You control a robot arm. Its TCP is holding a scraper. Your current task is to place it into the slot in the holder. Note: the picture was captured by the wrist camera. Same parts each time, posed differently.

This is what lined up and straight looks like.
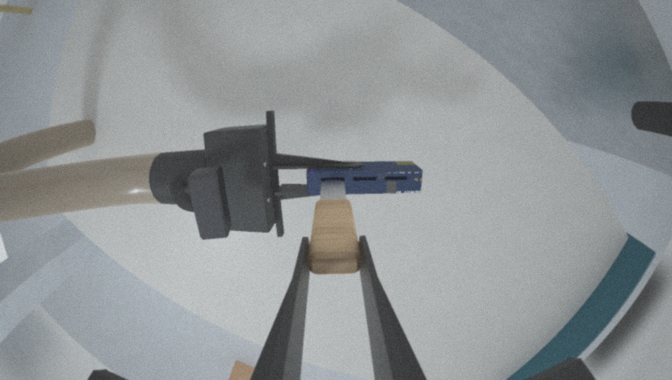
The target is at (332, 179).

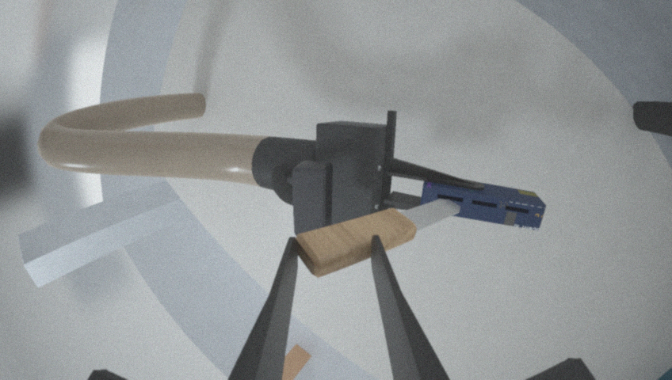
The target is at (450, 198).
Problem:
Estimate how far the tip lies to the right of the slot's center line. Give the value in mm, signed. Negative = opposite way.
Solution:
+3.5

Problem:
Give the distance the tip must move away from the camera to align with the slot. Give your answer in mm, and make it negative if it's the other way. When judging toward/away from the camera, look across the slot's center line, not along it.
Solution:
-1.2

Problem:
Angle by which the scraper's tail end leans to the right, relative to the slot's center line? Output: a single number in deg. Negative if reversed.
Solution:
-32

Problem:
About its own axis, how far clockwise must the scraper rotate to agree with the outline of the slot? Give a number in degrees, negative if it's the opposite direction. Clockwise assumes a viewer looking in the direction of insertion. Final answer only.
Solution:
-10

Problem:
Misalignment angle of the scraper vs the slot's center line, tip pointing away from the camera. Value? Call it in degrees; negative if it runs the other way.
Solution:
+7

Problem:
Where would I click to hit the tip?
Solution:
(454, 203)

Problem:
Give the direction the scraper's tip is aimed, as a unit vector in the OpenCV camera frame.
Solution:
[0.83, -0.16, 0.53]

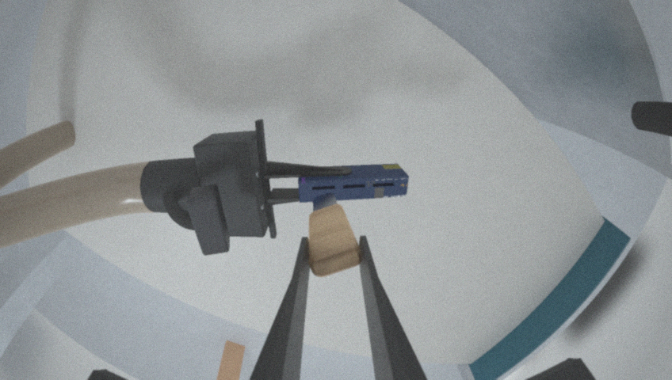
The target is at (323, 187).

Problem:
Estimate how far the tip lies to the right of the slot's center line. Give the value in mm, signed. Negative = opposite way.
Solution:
-1.6

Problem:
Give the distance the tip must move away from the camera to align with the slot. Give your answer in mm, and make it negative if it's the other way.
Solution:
-1.1

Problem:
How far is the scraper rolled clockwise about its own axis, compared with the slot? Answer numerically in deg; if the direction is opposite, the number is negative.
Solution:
-16

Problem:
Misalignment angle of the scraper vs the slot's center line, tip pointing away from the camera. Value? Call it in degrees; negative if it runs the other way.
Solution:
+13

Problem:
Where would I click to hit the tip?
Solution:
(322, 194)

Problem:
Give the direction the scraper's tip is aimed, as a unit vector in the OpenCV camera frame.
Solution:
[-0.09, -0.22, 0.97]

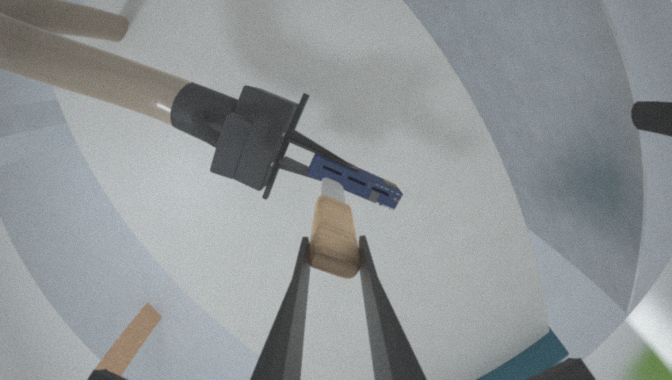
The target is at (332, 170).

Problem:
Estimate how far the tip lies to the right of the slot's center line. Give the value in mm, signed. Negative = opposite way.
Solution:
+0.1

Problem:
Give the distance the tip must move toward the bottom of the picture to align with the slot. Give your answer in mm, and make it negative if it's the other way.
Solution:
+3.3

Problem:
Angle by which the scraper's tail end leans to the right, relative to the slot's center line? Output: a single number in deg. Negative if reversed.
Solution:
0

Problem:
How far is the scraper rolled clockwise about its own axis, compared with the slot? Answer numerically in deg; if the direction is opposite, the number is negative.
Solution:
0

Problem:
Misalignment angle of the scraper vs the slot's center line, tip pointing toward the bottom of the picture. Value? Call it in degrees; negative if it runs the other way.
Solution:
0

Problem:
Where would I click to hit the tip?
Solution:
(332, 180)

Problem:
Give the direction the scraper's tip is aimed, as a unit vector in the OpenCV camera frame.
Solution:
[-0.02, -0.33, 0.94]

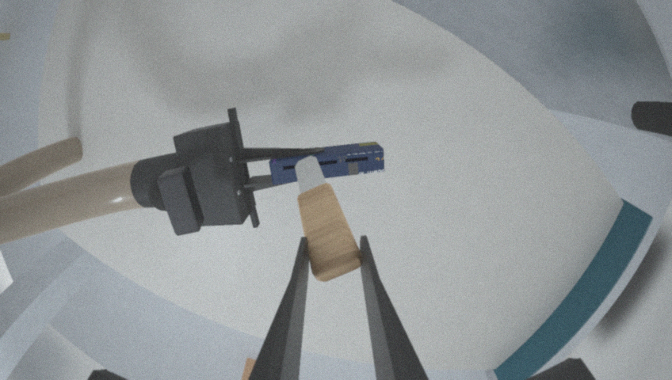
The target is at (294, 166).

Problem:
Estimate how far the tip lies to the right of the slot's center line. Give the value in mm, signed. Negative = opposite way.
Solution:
+6.4

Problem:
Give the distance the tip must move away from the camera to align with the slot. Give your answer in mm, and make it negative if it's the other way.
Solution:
+13.7

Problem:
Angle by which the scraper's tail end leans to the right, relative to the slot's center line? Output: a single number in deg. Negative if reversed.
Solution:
+12

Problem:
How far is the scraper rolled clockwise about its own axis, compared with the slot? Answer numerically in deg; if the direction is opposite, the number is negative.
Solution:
-16

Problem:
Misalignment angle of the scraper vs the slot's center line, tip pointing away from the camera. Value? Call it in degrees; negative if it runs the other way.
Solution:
-6

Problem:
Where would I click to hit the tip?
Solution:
(304, 158)

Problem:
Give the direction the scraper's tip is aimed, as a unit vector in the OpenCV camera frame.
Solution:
[-0.22, -0.49, 0.84]

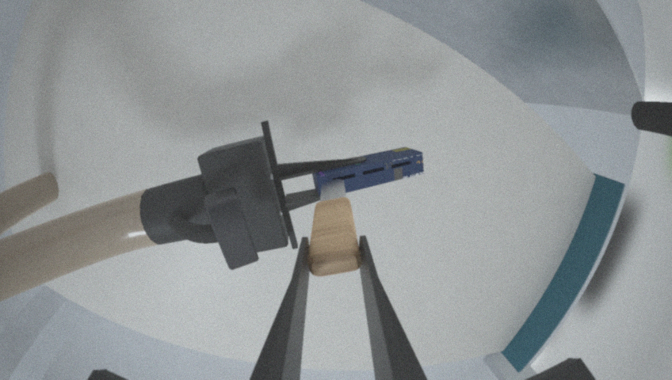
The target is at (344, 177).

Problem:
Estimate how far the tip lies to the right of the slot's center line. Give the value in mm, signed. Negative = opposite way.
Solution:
-10.4

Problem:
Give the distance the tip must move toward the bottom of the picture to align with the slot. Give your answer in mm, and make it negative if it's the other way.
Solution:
-1.2

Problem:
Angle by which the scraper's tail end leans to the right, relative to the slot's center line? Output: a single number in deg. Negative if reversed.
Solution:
-13

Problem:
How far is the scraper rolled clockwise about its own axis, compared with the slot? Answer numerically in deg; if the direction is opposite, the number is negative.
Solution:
-2

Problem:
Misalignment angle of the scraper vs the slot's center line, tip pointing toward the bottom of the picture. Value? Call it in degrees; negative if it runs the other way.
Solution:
-2

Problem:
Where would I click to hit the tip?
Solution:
(332, 180)

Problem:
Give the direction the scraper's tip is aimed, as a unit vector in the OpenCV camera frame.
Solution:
[-0.02, -0.33, 0.94]

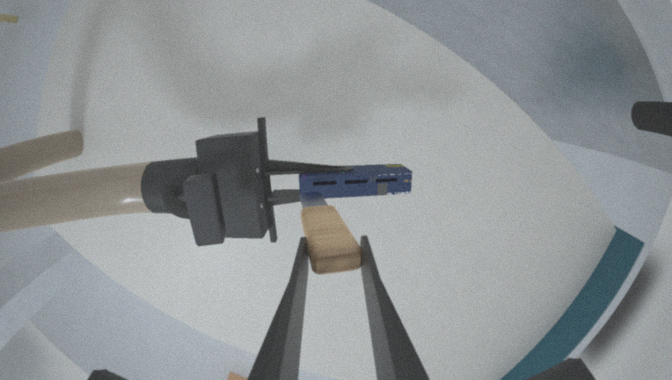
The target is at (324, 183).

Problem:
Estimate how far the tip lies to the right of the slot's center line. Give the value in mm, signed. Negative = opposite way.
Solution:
-13.6

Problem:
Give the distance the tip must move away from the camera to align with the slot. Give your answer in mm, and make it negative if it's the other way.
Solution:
-5.6

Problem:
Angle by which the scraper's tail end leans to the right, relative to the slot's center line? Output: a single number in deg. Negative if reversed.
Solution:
+7

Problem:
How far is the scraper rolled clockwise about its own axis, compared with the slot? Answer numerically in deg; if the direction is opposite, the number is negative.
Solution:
+1

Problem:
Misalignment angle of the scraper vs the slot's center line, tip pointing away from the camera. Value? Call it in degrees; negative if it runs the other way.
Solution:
+3

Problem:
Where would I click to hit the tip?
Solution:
(309, 192)

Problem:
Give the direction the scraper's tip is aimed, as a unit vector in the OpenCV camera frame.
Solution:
[-0.20, -0.24, 0.95]

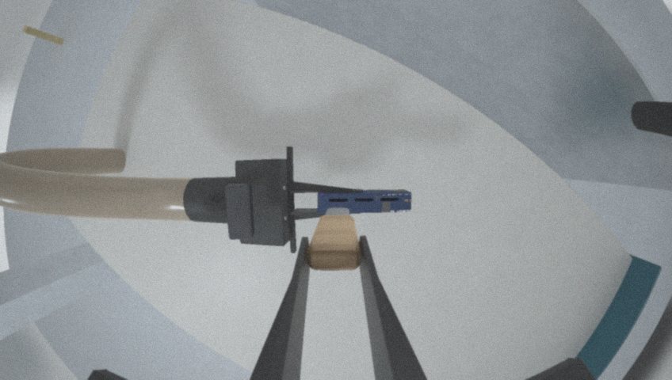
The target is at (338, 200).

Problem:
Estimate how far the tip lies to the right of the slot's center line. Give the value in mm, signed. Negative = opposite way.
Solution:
+0.6

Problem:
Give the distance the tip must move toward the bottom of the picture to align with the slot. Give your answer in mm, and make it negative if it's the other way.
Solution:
+0.7

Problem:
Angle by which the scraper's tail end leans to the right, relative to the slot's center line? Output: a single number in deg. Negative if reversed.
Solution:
0

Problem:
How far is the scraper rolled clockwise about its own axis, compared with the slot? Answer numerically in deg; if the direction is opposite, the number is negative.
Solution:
0

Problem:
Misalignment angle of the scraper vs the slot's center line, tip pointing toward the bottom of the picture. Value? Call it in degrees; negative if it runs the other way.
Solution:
0

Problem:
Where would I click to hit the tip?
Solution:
(338, 208)

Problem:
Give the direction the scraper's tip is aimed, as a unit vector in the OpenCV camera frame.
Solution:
[0.02, -0.11, 0.99]
